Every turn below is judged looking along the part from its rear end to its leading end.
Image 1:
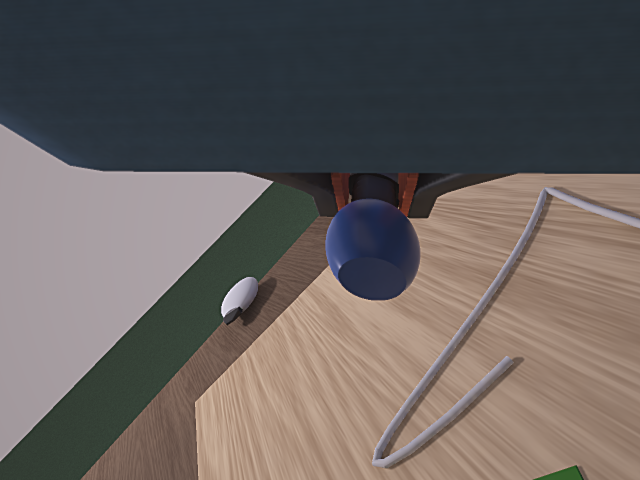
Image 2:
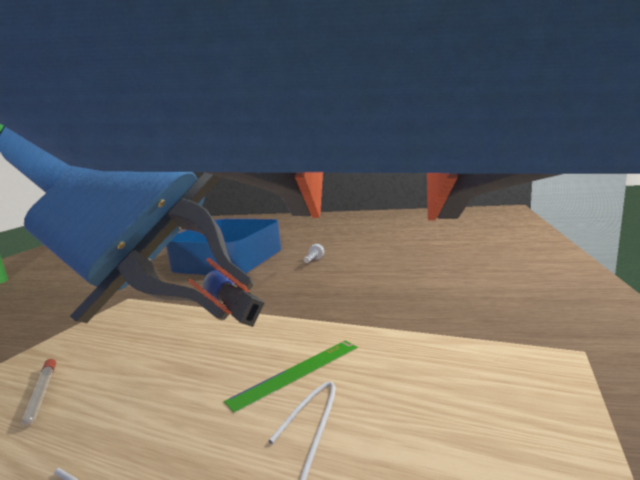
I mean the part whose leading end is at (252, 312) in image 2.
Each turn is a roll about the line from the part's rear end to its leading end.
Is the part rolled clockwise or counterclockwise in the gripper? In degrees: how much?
16° clockwise
